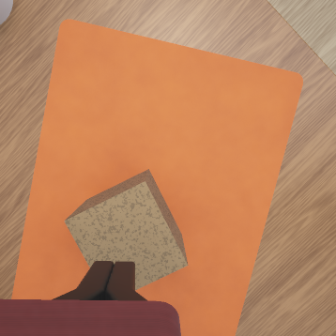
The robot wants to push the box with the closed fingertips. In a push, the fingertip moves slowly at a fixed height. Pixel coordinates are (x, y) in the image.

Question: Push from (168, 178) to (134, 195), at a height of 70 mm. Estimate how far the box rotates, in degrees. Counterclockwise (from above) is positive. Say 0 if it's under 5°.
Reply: 19
